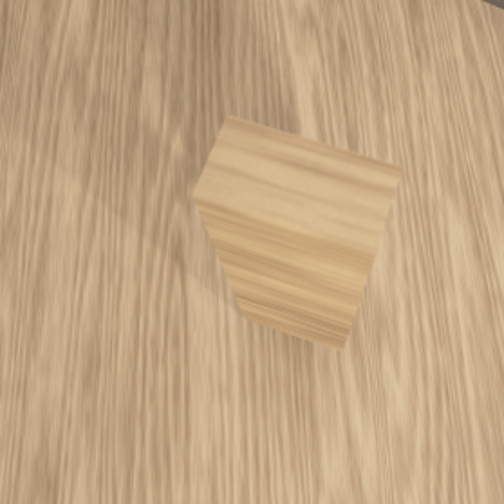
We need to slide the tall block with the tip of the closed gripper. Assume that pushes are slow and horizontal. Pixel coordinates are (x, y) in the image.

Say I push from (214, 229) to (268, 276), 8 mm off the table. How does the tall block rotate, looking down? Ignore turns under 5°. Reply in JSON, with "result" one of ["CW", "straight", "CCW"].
{"result": "straight"}
